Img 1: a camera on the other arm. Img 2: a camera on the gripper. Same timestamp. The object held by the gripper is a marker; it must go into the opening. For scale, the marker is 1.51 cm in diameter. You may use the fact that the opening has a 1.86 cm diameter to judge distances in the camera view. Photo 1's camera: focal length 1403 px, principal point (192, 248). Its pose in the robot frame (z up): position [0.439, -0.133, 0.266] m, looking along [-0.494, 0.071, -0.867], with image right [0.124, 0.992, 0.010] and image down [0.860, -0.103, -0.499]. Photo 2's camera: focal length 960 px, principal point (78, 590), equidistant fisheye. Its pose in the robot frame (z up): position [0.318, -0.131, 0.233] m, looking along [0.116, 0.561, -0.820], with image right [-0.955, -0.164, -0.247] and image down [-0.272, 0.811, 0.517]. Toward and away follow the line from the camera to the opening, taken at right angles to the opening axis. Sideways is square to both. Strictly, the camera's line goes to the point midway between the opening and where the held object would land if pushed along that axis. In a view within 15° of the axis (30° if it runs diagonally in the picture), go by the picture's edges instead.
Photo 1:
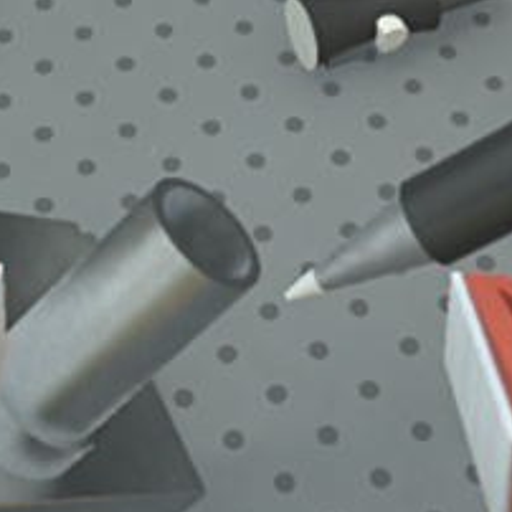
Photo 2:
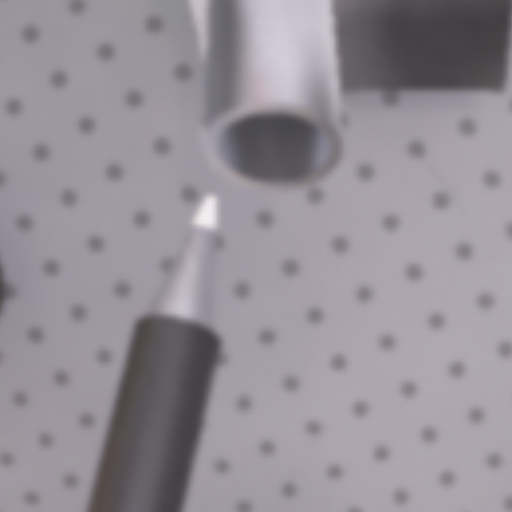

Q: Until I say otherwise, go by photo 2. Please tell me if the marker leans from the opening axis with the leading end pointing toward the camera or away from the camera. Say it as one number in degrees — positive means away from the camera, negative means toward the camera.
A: -6.1
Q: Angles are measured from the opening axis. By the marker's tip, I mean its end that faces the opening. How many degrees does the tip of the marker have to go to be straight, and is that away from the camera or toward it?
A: 6.1°, away from the camera
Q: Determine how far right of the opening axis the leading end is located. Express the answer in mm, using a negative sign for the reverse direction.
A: -10.5
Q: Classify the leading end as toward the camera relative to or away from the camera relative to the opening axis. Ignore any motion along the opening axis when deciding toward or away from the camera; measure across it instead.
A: away
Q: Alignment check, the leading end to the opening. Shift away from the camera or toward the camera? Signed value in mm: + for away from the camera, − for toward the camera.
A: -13.9
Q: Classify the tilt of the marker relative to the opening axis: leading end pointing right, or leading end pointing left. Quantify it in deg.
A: right, 10.2°
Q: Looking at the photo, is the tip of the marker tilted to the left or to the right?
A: To the right.
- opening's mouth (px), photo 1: (207, 232)
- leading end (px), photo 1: (288, 296)
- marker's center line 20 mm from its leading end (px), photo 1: (387, 243)
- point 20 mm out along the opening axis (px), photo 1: (290, 154)
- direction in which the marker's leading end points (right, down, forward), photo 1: [-0.75, 0.44, 0.49]
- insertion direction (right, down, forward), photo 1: [-0.64, 0.61, 0.48]
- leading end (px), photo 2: (211, 198)
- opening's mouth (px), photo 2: (273, 148)
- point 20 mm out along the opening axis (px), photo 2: (274, 244)
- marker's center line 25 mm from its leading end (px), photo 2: (181, 321)
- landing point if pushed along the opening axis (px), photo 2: (211, 197)
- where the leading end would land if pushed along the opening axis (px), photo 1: (286, 297)
